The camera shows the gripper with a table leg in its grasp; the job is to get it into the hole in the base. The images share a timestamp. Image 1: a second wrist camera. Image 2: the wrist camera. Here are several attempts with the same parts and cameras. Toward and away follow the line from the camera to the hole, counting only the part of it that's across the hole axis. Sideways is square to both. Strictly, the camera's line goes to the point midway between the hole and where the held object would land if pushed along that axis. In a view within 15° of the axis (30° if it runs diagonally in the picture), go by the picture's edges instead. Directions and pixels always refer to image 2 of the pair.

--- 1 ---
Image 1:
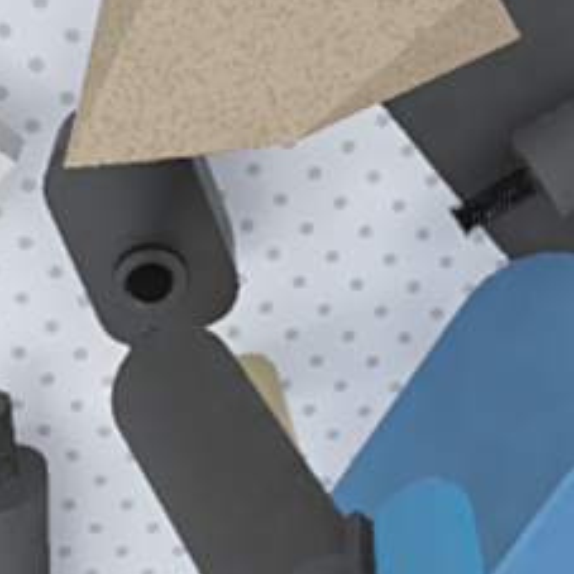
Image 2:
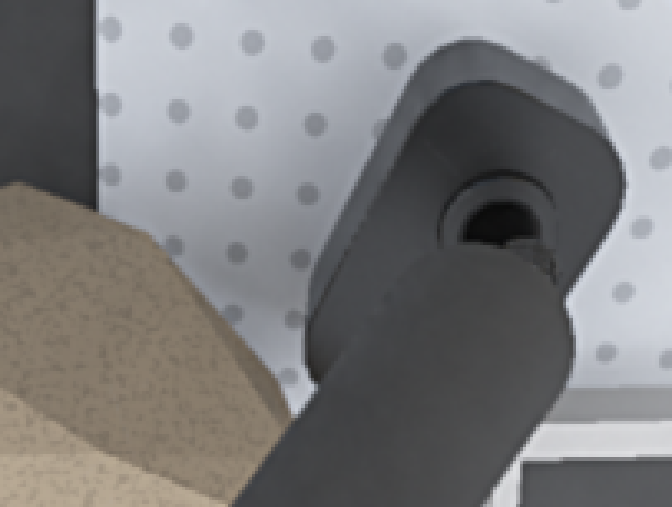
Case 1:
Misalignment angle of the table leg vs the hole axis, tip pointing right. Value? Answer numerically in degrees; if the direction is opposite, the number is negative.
20

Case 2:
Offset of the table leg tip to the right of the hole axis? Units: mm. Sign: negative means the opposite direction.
2.7

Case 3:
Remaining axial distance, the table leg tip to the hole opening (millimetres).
19.8 mm

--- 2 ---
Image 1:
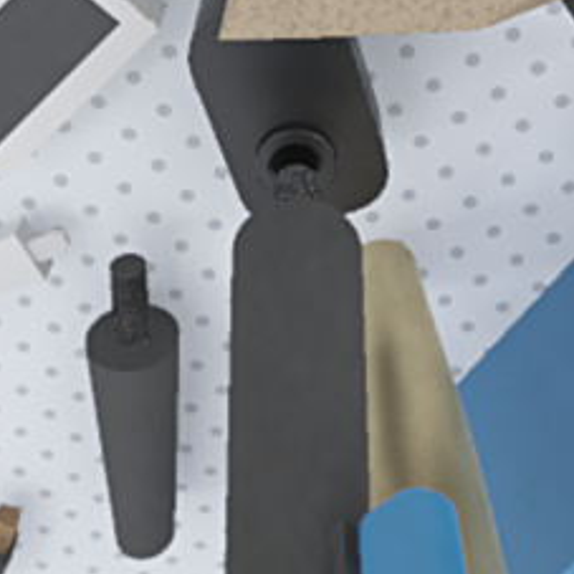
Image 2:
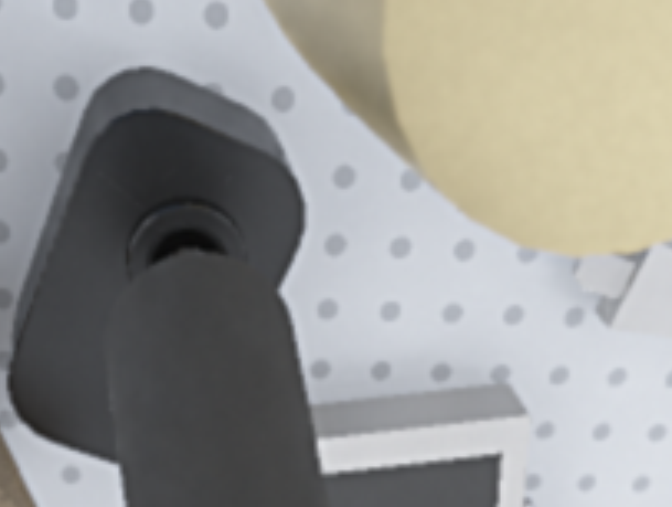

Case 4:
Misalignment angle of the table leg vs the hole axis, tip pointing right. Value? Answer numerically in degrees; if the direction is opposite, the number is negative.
0

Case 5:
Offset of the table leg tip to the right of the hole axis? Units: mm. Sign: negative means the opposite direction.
-0.1

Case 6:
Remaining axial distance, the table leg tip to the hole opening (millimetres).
6.5 mm

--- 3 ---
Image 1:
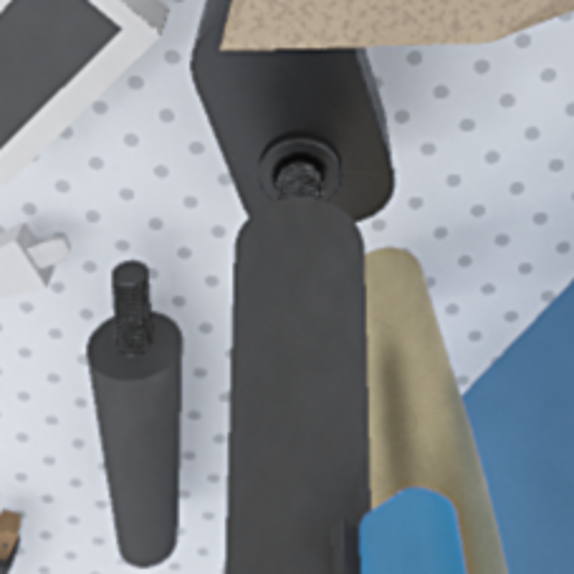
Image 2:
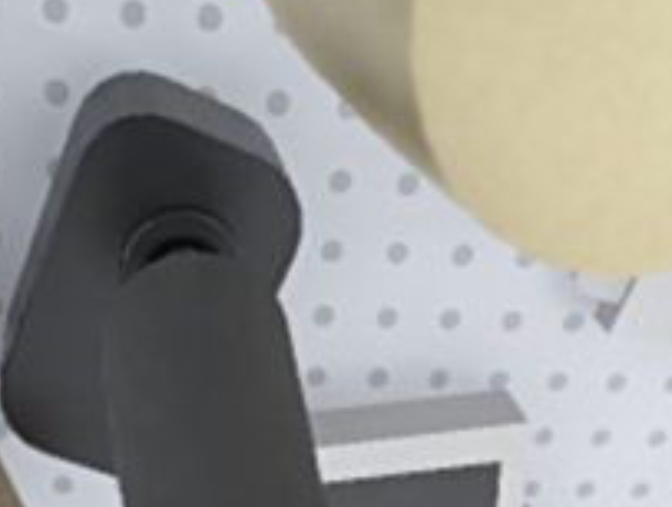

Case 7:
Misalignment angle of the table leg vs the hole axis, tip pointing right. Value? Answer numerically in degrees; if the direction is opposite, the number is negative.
0

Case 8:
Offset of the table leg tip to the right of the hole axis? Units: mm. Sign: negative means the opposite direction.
0.0

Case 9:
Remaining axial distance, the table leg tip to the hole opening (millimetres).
2.1 mm
